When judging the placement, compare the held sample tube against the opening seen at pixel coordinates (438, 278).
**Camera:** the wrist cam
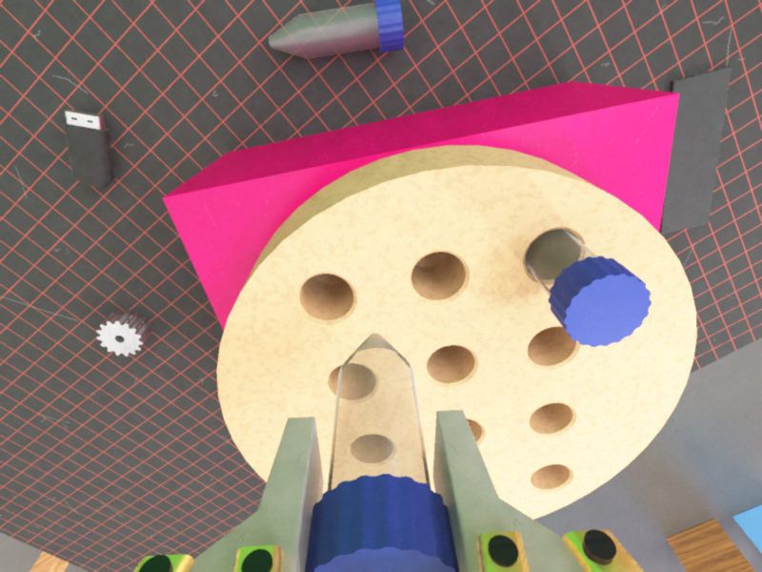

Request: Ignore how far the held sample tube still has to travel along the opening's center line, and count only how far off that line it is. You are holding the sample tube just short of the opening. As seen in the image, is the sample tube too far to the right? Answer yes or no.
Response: No
